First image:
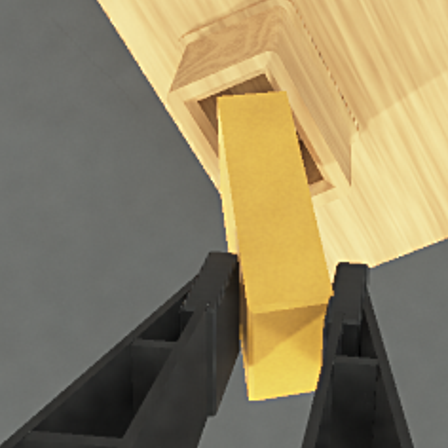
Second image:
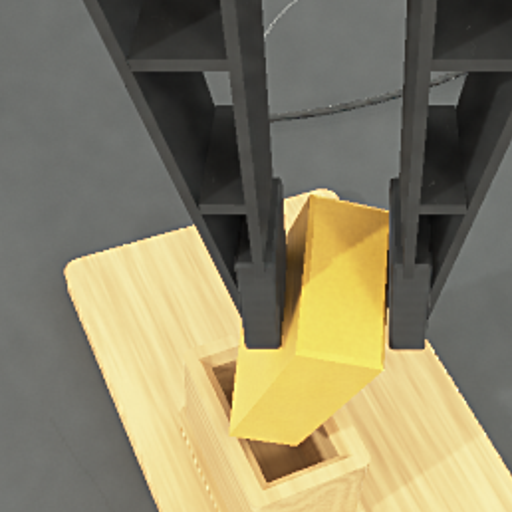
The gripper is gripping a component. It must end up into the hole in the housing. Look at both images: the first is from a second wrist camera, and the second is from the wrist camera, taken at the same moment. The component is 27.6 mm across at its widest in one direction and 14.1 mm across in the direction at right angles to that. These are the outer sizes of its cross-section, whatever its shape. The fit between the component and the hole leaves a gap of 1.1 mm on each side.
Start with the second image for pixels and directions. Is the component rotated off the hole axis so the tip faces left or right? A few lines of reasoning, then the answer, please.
Tip at (268, 377)
50 mm back along its center line: (340, 287)
If it were straight, that would be at (281, 215)
The difference has a component of 64.8 px right
At about 6.17 px/mm, that's 64.8 / 6.17 = 10.5 mm
Its rear end leans asin(10.5 / 50) = 12° that way, so its tip points left
Answer: Left

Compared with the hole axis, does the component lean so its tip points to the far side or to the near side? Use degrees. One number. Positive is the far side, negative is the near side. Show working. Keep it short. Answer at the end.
Tip at (268, 377)
50 mm back along its center line: (340, 287)
If it were straight, that would be at (281, 215)
The difference has a component of 55.9 px to the near side
At about 4.76 px/mm, that's 55.9 / 4.76 = 11.7 mm
Its rear end leans asin(11.7 / 50) = 14° that way, so its tip points to the far side
Answer: 14

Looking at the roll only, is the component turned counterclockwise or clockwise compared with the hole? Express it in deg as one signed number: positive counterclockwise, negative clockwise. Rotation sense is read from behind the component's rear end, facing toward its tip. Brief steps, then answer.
Across its tip, its midline runs from (239, 372) to (297, 382)
Matched to the hole, that would run from (241, 386) to (295, 369)
So it's rolled about 27° clockwise
Answer: -27

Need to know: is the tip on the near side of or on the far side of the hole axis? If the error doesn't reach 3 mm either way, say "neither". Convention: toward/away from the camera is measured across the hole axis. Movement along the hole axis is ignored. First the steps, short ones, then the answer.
The second image: tip at (268, 377), hole at (274, 405)
The first image: tip at (251, 139), hole at (261, 145)
Let g be the gap along the axis, d the offset away from the second image's camera, and s the offset to the right in the second image
s ≈ -1.8 mm
In the second image it looks 5.7 mm out along the axis: 0.51 g + 0.86 d + 0.01 s = 5.7
In the first image it looks -0.9 mm out along the axis: 0.51 g - 0.85 d - 0.11 s = -0.9
Solving: g = 4.5 mm, d = 4.0 mm
Answer: Far side
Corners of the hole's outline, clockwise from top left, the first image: (195, 105), (263, 76), (324, 183), (259, 209)
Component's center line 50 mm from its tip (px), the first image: (286, 335)
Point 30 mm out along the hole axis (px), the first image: (248, 224)
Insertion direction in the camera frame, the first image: [-0.06, -0.44, 0.89]
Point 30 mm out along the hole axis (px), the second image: (282, 322)
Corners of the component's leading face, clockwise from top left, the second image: (245, 314), (302, 325), (291, 442), (232, 433)
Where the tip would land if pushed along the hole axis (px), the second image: (267, 389)
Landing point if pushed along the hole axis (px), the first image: (253, 129)
